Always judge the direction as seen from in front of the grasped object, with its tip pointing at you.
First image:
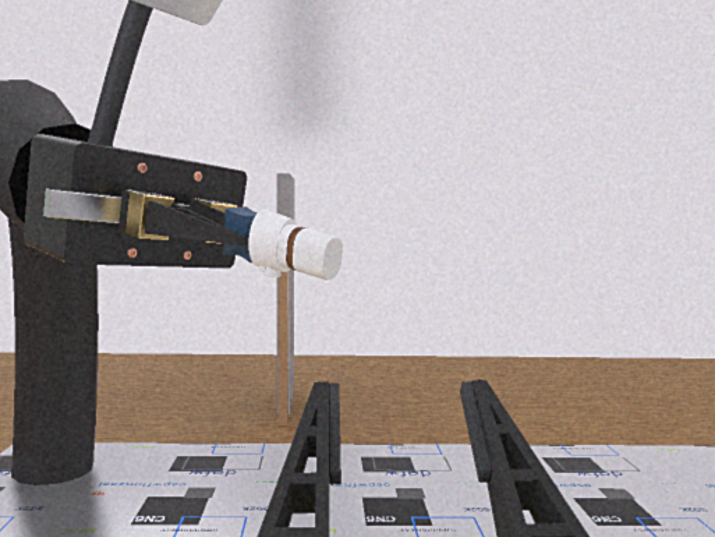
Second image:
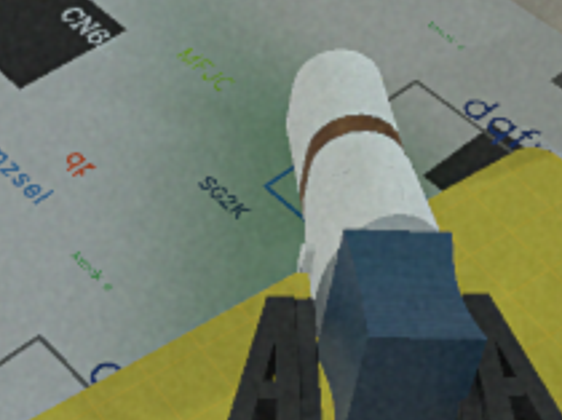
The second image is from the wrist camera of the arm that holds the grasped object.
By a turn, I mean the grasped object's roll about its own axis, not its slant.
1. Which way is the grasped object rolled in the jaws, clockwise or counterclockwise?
counterclockwise
